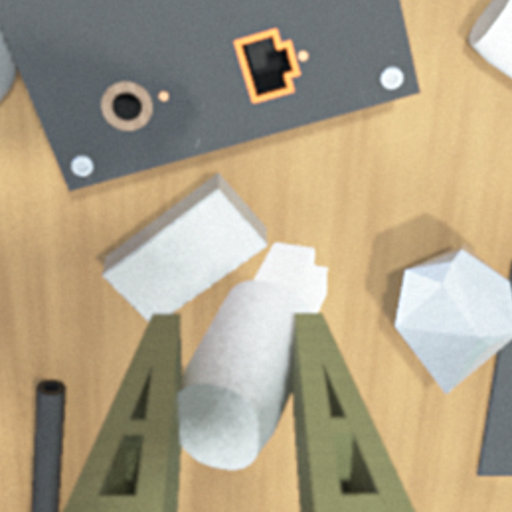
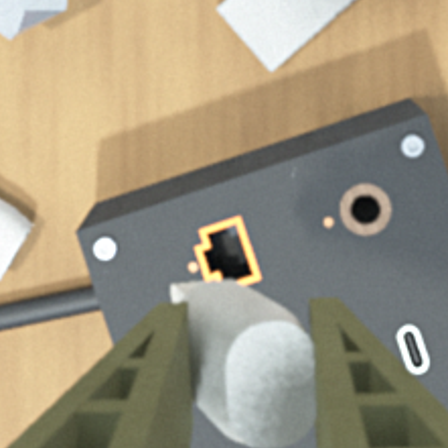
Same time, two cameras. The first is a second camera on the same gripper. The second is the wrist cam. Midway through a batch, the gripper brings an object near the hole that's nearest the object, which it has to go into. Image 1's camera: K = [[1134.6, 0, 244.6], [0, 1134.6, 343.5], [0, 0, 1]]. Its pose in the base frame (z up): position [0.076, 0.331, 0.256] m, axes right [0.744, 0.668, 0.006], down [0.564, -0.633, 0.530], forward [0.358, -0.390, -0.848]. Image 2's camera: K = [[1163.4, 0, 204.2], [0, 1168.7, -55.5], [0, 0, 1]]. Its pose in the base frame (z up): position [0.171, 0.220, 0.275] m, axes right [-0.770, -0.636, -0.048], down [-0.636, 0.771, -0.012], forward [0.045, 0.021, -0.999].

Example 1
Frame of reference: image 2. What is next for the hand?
Tilt the object's rear end 18° left and 5° toward the bottom of the picture, pivoting on its tip. Roll it 16° counterclockwise, as seen from its rear end. Shift the object 0.4 cm right and 0.9 cm toward the bottom of the picture. Then push it straight in.

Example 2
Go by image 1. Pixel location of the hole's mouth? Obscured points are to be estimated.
(264, 66)

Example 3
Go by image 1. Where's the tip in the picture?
(294, 274)

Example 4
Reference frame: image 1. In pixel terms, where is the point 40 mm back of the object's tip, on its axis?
(216, 427)

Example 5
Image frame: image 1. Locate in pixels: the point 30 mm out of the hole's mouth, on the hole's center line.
(267, 115)

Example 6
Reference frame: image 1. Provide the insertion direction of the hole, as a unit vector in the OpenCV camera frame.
[-0.01, -0.53, 0.85]

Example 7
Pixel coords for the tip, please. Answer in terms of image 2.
(193, 319)

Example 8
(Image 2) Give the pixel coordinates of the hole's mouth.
(230, 254)

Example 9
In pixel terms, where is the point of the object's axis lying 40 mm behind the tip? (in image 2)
(272, 384)

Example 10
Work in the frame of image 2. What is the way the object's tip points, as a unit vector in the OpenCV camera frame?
[-0.26, 0.11, 0.96]

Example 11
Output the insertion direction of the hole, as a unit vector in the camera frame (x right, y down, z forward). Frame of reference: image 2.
[0.05, 0.01, 1.00]

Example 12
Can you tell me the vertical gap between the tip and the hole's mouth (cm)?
7.8 cm

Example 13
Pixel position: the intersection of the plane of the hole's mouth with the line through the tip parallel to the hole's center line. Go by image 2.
(213, 212)

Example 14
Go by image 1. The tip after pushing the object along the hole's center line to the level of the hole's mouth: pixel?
(279, 108)

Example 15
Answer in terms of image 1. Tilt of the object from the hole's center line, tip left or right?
Right

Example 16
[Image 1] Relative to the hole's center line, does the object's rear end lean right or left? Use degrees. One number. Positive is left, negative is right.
18
